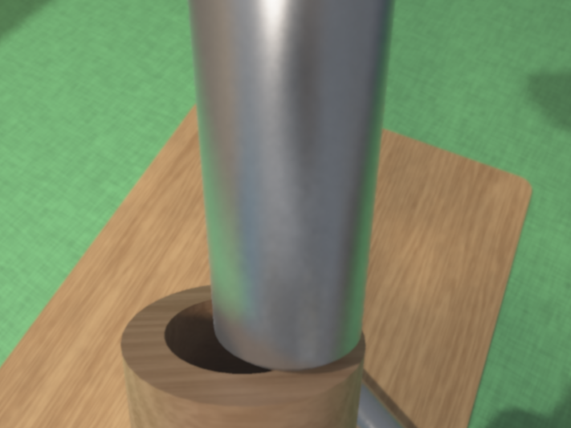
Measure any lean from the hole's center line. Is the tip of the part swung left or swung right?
It's swung right.
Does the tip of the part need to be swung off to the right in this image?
No.
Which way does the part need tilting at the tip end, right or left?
Left
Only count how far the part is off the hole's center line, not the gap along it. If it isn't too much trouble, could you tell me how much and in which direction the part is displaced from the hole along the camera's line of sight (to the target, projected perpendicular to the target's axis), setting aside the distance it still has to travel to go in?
2.7 mm toward the camera
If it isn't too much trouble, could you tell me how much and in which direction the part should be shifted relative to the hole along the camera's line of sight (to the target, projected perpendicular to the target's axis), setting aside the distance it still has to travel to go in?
2.7 mm away from the camera
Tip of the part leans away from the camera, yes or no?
Yes
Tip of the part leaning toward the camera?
No
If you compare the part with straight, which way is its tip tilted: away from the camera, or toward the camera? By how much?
Away from the camera, 5 degrees
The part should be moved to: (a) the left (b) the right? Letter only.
a
